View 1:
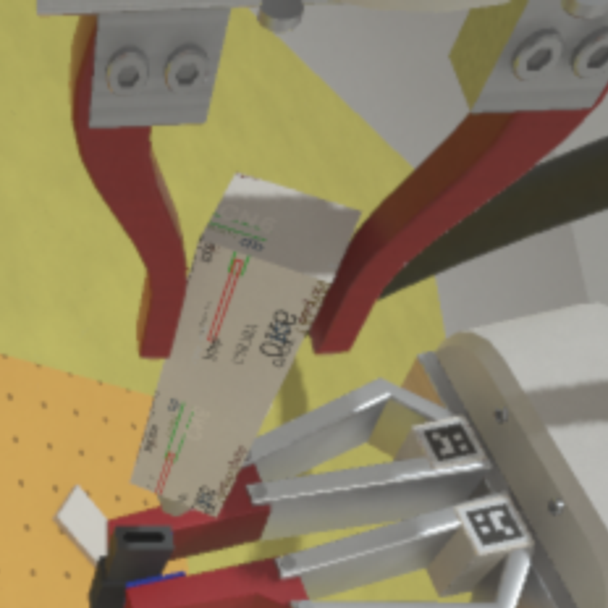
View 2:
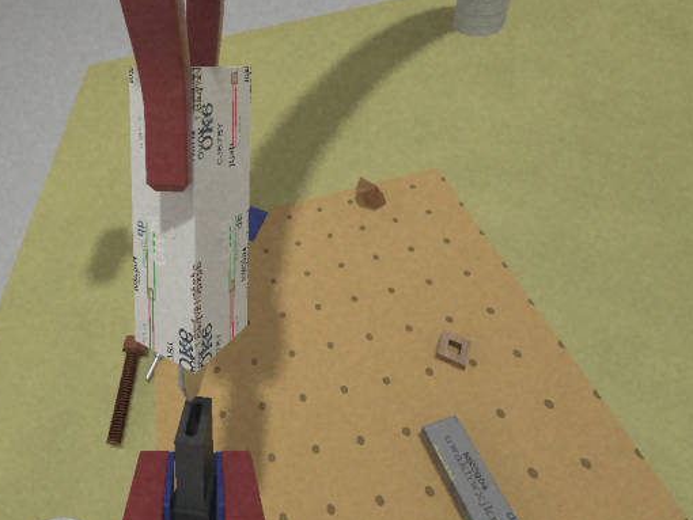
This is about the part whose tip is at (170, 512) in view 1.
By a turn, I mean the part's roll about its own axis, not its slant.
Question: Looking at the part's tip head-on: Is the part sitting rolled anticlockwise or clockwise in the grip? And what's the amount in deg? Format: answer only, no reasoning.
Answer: 26.9° anticlockwise
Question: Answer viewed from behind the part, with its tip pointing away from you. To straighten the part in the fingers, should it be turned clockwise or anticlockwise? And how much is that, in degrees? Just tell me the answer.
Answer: 26.9° anticlockwise
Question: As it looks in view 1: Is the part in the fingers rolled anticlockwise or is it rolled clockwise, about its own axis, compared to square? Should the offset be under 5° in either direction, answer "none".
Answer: Clockwise
